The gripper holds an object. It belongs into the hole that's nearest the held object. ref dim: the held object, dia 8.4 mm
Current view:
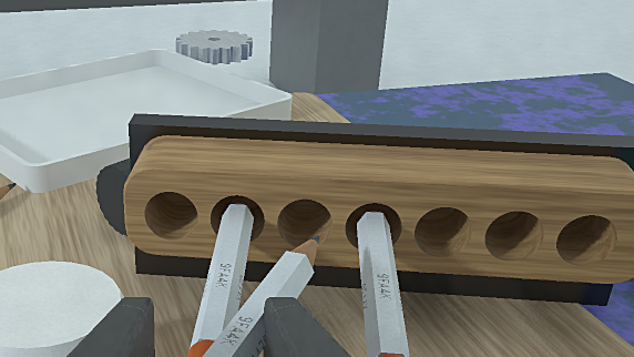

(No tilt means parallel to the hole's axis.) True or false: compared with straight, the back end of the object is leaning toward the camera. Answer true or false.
true

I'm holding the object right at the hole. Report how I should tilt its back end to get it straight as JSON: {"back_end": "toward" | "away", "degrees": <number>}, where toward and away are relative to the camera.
{"back_end": "away", "degrees": 7}

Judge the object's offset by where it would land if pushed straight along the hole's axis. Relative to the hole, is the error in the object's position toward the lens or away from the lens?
Toward the lens

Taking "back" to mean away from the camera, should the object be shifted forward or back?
back

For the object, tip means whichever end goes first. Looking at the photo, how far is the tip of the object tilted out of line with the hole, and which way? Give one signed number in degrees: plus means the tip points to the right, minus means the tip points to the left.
14°

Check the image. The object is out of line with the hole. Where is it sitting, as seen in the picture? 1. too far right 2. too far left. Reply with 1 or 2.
1

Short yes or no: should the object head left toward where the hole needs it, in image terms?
Yes
